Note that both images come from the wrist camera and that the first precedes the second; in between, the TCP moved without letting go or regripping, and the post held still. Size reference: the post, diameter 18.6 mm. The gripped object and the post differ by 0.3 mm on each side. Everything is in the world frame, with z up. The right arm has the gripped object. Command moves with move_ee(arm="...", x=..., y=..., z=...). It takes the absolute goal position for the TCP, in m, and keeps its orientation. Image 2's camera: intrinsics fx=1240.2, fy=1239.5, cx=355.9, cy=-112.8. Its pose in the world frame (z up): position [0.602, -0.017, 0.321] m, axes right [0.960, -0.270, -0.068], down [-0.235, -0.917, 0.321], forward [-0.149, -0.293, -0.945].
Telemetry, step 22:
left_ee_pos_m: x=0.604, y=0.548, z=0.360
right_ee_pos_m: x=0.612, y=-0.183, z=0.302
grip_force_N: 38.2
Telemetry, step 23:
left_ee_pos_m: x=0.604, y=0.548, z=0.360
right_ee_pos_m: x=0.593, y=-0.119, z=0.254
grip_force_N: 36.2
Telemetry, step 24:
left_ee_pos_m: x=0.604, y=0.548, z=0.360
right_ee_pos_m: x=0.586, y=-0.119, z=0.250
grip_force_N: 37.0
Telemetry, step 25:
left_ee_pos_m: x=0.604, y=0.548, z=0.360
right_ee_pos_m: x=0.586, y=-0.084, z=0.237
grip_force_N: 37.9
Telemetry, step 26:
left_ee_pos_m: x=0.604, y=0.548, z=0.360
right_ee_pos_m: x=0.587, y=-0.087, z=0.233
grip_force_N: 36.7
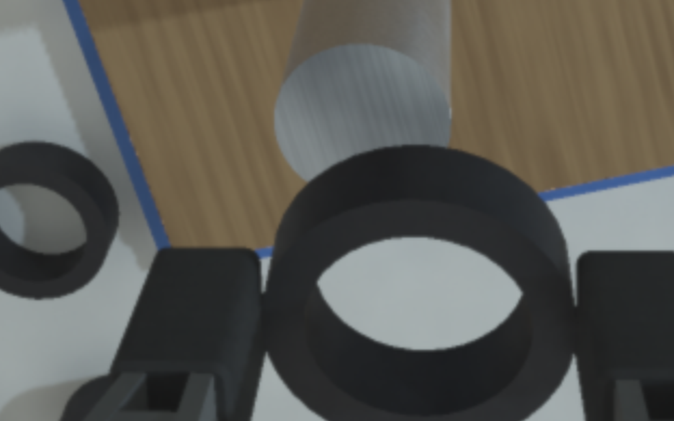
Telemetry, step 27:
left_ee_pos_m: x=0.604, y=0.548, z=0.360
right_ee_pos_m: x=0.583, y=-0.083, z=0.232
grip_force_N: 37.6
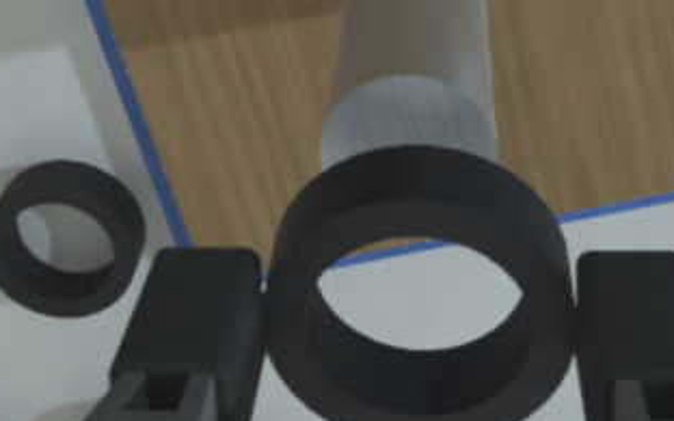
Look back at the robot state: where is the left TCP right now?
x=0.604, y=0.548, z=0.360

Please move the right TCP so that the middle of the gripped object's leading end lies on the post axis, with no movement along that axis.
move_ee(arm="right", x=0.581, y=-0.083, z=0.232)

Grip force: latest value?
37.6 N

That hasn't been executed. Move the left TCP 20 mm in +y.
move_ee(arm="left", x=0.604, y=0.568, z=0.360)

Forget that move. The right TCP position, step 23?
x=0.593, y=-0.119, z=0.254
